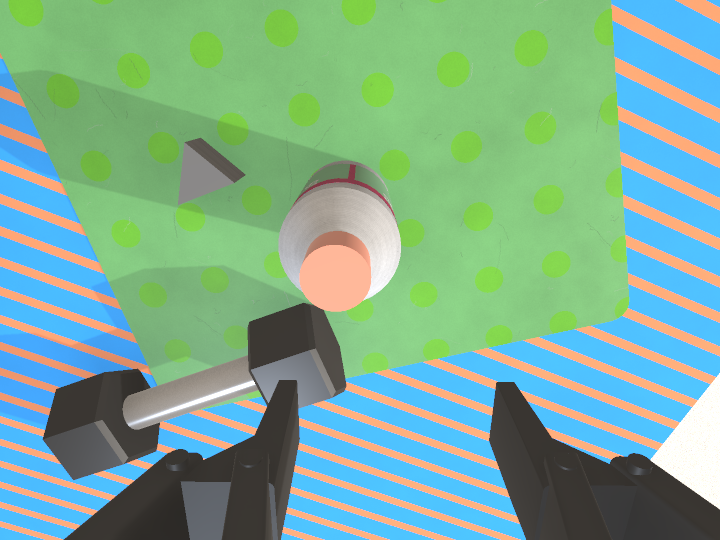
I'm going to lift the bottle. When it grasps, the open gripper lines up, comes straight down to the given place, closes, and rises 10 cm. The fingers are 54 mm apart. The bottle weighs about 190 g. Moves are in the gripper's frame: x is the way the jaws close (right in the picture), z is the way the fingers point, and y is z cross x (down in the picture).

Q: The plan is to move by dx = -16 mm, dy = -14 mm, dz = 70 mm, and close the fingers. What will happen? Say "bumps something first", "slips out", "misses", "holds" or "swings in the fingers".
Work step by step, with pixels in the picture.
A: Open fingertips: (279, 272) and (411, 273)
Their height above the table: 119 mm
Way in: clear.
The fingers overlap it by 9 mm from their tips.
Width at the pads: 27 mm
Once gripped, the pads press on it head-on.
Weight: about 190 g
Center of mass: (342, 227), 2 mm horizontally from the middle of where it's gripped
The pads can hold that.
Answer: holds
